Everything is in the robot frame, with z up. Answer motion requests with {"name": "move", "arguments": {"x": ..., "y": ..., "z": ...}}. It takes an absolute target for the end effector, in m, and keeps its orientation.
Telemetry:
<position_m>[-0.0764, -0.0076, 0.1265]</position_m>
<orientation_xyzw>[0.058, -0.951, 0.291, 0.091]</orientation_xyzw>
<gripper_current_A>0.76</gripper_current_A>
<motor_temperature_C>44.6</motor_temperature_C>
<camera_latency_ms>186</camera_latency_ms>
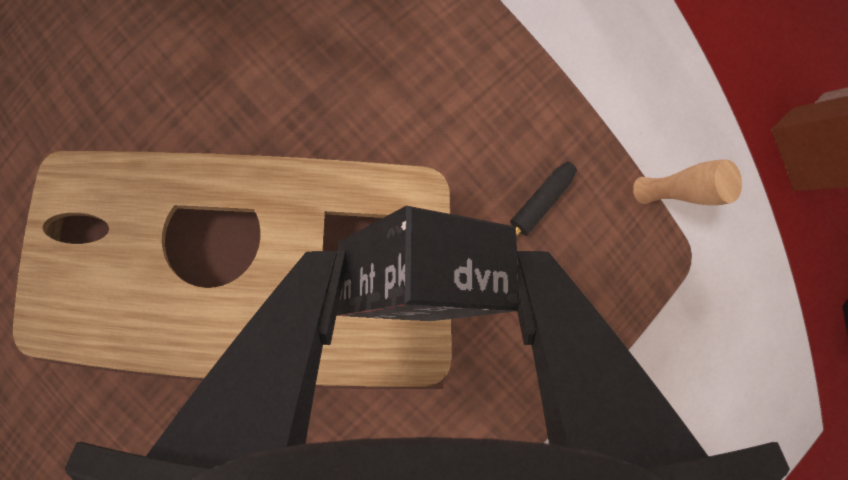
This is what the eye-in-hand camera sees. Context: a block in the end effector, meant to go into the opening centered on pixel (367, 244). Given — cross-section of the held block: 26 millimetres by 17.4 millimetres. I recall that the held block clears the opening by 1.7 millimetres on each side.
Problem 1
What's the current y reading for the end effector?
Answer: -0.0076
